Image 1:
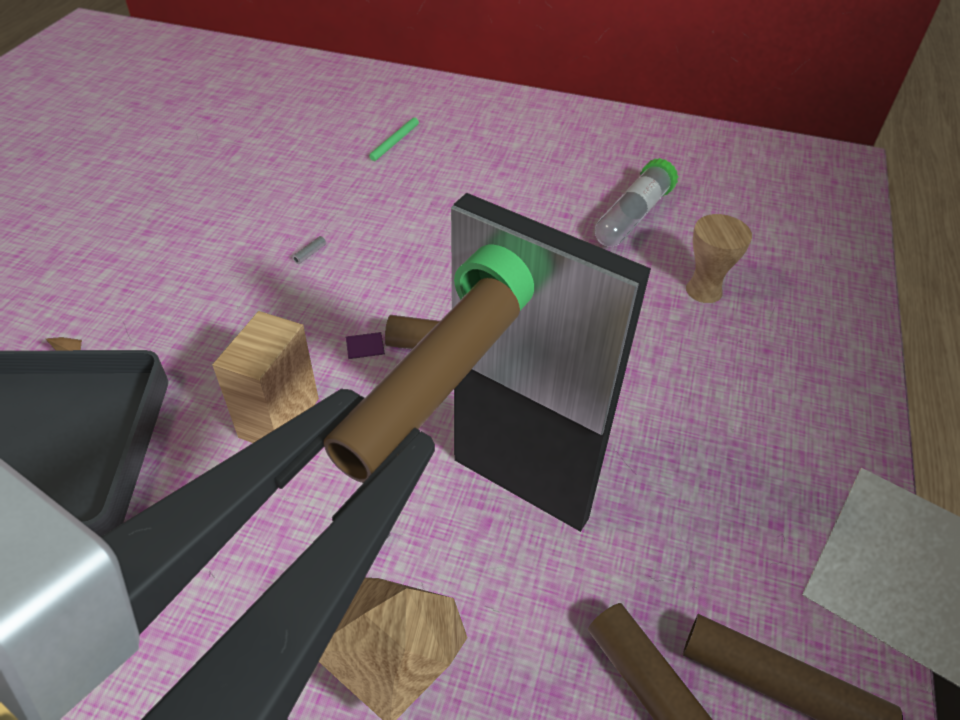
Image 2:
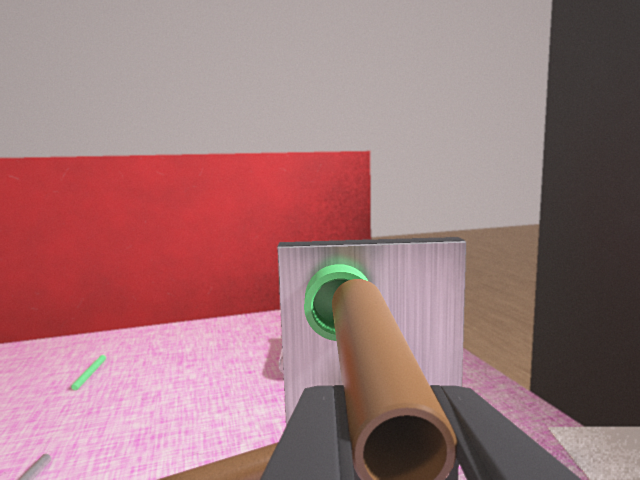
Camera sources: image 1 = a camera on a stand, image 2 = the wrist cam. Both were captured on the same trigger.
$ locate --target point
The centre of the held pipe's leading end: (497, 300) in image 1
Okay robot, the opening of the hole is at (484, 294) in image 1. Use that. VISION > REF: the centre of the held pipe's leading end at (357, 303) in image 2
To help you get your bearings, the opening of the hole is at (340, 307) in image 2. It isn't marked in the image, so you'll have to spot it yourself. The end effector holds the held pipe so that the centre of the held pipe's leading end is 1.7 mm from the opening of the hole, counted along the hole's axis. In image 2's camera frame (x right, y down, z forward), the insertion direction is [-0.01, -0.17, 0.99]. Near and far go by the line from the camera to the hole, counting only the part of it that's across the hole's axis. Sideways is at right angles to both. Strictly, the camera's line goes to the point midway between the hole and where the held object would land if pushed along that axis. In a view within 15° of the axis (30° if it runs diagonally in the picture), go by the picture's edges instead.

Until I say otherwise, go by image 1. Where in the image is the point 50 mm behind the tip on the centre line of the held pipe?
(417, 386)
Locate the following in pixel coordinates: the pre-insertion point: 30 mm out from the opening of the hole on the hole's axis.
(438, 342)
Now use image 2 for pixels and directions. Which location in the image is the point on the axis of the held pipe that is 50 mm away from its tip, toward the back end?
(376, 363)
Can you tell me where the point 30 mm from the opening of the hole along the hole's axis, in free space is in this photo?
(345, 337)
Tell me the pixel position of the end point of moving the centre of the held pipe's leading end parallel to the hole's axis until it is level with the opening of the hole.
(357, 302)
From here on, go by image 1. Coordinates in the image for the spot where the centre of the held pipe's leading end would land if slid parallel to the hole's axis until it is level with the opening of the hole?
(499, 297)
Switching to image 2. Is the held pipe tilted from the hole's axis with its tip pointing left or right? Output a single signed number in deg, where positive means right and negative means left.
-0.4
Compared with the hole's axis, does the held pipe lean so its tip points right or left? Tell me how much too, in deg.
Left, 0.4°
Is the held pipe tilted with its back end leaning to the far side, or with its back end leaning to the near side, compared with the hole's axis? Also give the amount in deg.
Far side, 0.3°
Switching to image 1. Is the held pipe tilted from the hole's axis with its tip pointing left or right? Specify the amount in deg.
Left, 0.5°
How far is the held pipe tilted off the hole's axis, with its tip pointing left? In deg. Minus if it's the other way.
0.5
